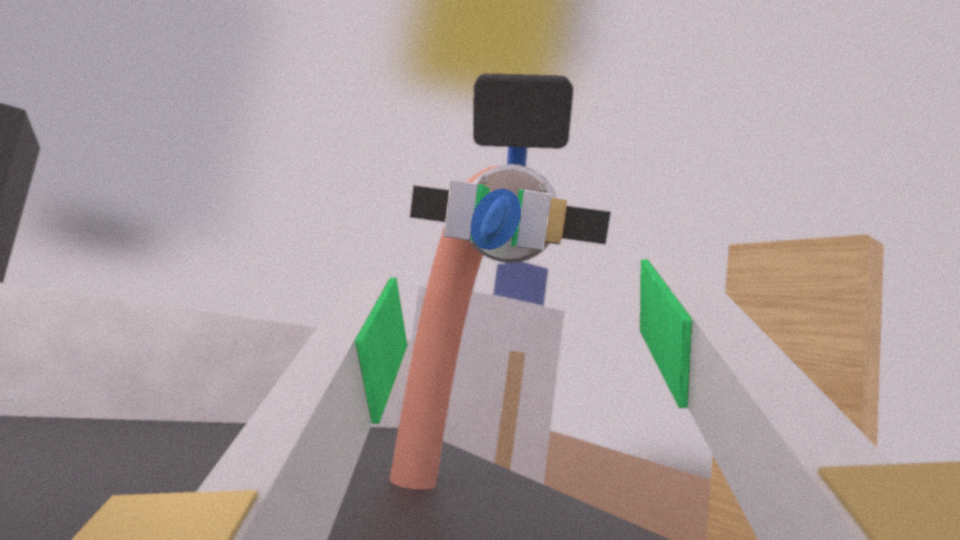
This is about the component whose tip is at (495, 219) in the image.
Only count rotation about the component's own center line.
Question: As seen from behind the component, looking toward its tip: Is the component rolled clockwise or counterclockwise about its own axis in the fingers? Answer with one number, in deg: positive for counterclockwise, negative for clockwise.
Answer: 19
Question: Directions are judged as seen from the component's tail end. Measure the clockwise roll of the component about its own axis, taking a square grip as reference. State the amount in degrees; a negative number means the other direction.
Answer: -19
